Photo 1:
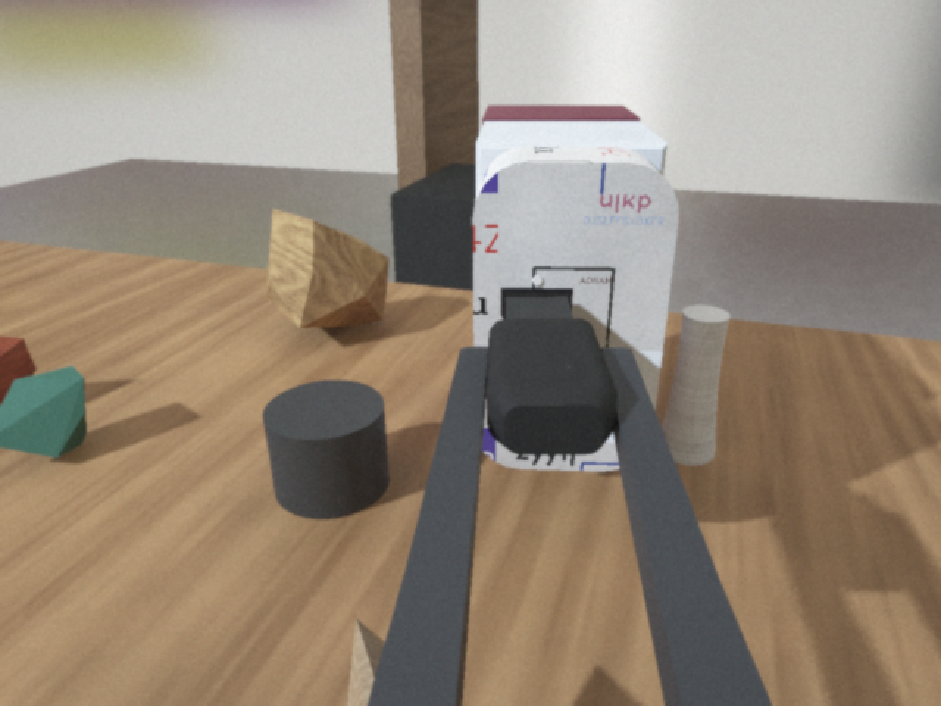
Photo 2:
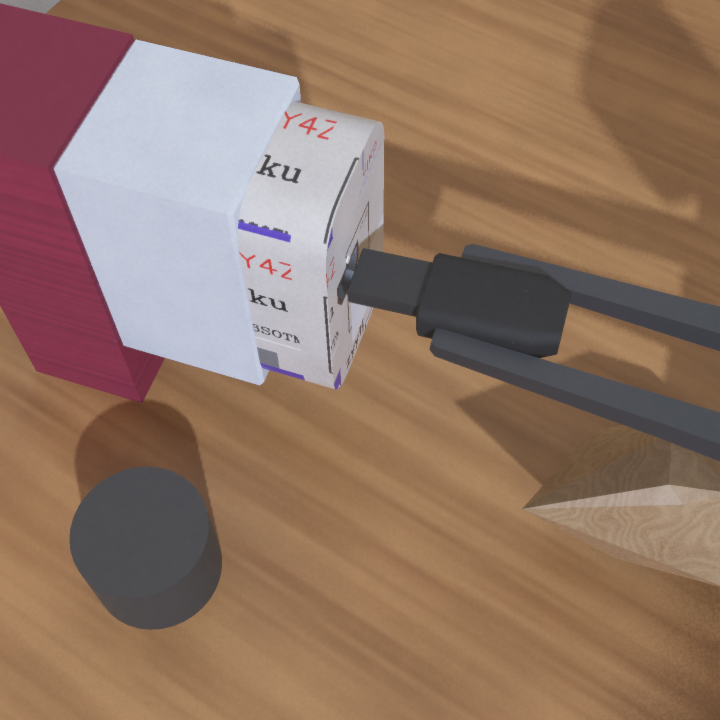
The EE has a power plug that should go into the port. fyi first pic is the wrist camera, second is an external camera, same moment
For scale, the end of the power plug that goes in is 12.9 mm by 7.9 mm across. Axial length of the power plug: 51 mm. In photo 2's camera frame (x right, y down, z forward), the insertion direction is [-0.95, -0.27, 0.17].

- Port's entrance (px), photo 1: (536, 310)
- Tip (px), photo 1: (536, 314)
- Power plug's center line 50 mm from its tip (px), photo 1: (554, 428)
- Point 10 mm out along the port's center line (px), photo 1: (537, 328)
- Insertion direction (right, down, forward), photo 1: [0.07, -0.43, 0.90]
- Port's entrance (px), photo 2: (348, 276)
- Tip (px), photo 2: (355, 278)
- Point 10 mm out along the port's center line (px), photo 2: (387, 286)
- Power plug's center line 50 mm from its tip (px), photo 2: (561, 322)
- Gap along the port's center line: 2.0 mm
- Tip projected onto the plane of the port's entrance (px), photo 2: (348, 276)
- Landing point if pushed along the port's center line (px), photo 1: (536, 310)
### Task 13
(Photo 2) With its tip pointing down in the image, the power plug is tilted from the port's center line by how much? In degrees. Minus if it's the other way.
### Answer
3
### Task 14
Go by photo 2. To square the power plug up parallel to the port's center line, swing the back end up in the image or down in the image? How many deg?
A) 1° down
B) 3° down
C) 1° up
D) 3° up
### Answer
B
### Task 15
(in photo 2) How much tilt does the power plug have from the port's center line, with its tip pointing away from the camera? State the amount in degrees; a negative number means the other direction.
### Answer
1
